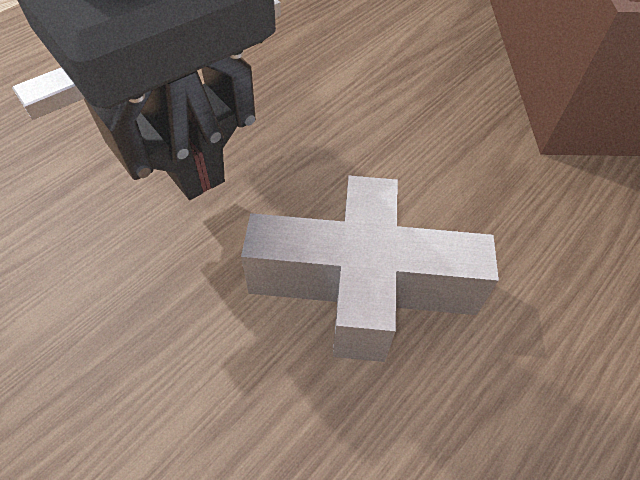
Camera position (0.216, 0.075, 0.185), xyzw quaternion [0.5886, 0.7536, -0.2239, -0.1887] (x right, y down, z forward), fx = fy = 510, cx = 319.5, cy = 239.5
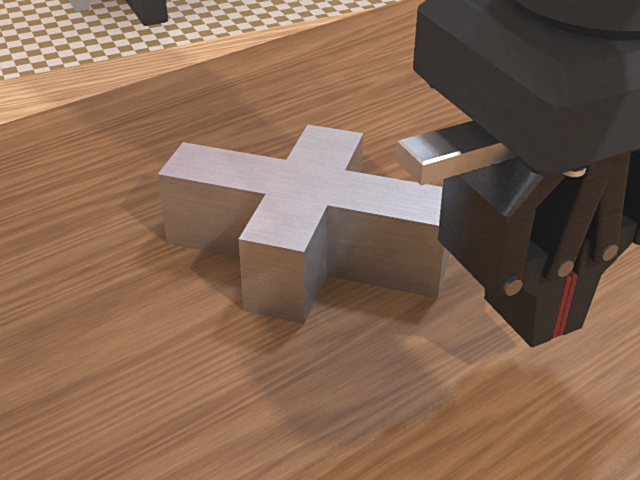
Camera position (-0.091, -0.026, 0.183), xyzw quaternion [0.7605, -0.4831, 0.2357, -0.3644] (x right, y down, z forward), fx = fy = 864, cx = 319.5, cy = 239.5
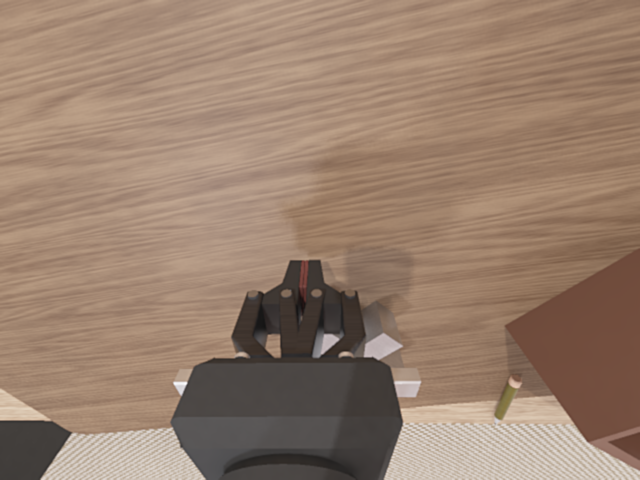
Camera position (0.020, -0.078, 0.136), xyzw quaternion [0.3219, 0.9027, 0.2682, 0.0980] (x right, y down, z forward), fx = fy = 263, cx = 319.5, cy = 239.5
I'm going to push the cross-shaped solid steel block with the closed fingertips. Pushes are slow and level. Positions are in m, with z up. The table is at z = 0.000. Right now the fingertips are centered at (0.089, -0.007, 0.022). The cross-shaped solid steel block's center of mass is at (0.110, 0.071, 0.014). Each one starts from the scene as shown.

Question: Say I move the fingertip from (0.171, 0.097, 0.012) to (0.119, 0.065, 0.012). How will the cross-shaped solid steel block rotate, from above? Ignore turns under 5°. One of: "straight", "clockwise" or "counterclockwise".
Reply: clockwise

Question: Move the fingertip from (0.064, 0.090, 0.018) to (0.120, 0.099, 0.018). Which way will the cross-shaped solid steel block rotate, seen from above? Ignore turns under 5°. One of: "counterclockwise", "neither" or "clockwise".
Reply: clockwise

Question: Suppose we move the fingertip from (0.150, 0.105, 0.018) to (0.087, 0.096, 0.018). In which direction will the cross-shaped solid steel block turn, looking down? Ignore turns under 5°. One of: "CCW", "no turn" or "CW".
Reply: CCW

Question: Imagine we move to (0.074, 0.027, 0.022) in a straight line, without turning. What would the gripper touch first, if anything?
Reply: Nothing

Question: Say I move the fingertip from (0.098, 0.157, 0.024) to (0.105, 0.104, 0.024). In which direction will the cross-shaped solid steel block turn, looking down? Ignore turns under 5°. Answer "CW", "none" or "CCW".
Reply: none

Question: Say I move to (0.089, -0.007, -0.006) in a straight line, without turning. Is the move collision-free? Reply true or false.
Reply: false

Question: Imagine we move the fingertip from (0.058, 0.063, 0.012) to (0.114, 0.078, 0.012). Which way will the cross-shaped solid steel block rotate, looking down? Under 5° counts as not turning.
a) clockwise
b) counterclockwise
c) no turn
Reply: a

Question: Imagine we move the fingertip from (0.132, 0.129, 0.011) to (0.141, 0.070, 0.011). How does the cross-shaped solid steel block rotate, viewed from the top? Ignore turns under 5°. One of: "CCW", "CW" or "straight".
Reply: CW

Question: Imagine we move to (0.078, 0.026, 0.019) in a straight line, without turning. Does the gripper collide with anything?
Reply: No

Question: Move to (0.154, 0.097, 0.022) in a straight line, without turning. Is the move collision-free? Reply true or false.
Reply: false
